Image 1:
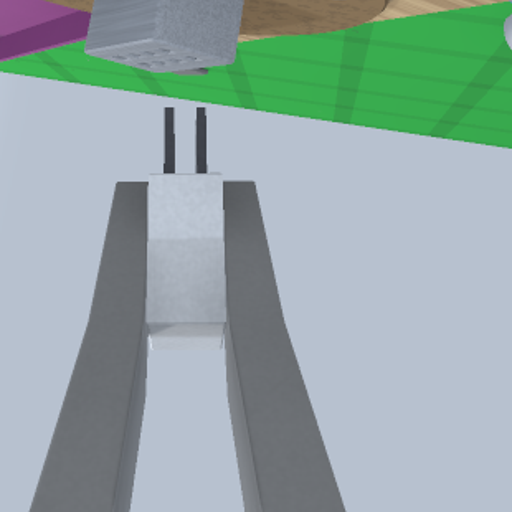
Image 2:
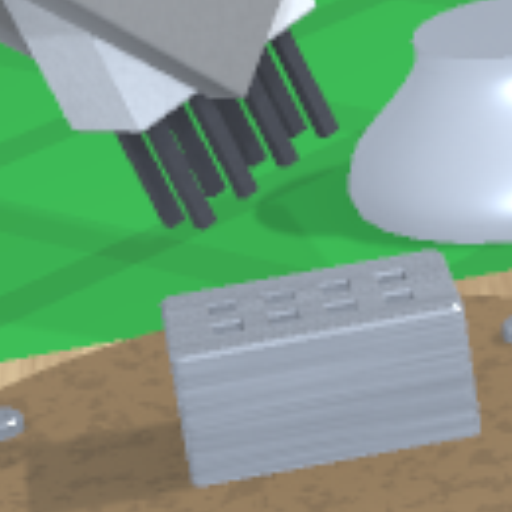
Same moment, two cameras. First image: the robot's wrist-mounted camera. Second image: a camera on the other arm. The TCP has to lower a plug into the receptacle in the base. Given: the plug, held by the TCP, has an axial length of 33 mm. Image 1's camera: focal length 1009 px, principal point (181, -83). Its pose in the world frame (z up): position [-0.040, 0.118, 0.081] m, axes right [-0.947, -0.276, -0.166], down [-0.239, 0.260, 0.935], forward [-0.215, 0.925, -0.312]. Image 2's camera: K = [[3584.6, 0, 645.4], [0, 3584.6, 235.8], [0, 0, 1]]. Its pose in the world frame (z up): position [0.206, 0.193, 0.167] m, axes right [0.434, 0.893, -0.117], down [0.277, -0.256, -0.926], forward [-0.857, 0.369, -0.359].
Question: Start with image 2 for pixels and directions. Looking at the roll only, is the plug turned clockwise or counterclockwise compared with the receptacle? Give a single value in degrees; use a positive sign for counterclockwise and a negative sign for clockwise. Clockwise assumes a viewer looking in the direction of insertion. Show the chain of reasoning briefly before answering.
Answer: Across its leading end, its midline runs from (184, 228) to (318, 128)
Matched to the receptacle, that would run from (168, 218) to (337, 136)
So it's rolled about 33° counterclockwise
So: 33
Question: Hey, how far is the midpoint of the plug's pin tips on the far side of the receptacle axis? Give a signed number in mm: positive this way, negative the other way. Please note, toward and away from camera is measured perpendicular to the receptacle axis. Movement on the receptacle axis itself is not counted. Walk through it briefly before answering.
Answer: Image 2: leading end at (252, 177), receptacle at (309, 301)
Image 1: leading end at (185, 126), receptacle at (155, 58)
Let g be the gap along the axis, d the offset away from image 2's camera, and s the offset to the right in image 2
s ≈ -3.1 mm
In image 2 it looks 11.7 mm out along the axis: 0.93 g + 0.36 d = 11.7
In image 1 it looks 6.8 mm across the axis (right is positive): 0.86 d - 0.5 s = 6.8
Solving: g = 10.2 mm, d = 6.1 mm
So: 6.1
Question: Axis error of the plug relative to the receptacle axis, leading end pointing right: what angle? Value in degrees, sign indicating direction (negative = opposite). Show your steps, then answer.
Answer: Leading end at (252, 177)
10 mm back along its center line: (202, 81)
If it were straight, that would be at (234, 72)
The difference has a component of 33.2 px left
At about 11.39 px/mm, that's 33.2 / 11.39 = 2.9 mm
Its rear end leans asin(2.9 / 10) = 17° that way, so its leading end points right
So: 17
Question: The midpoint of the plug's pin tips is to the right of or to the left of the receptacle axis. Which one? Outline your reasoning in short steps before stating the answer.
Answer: Leading end at (252, 177), receptacle at (309, 301)
Gap along the axis ≈ 10.3 mm
Pushed straight in, it lands at (270, 283)
Its miss has a component of 35.1 px left
Scale that way ≈ 11.22 px/mm
Offset = 35.1 / 11.22 = 3.1 mm
So: Left
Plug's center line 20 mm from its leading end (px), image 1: (185, 249)
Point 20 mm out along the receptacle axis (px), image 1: (134, 179)
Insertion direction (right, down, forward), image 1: [0.17, -0.94, 0.31]
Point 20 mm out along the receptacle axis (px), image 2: (274, 89)
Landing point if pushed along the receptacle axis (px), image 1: (195, 65)
